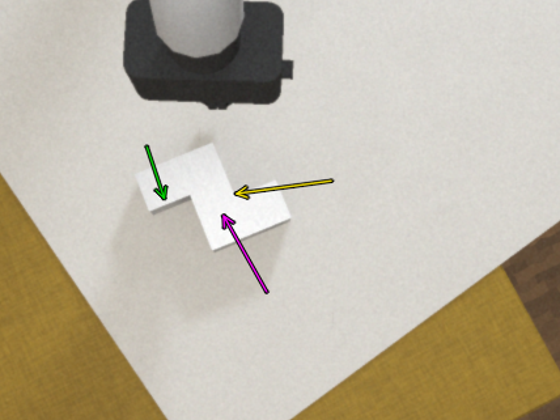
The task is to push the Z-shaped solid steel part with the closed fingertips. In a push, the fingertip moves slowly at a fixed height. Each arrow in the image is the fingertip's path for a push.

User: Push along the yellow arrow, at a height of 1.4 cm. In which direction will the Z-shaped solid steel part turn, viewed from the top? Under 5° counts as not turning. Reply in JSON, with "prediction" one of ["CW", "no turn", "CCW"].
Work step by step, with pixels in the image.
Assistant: The push goes from (331, 180) to (236, 193).
In the image, it goes mostly left.
The center of mass is at (213, 198).
The push's line passes through the center of mass.
Pushing left, through the center of mass, slides it with almost no turn.
Answer: {"prediction": "no turn"}
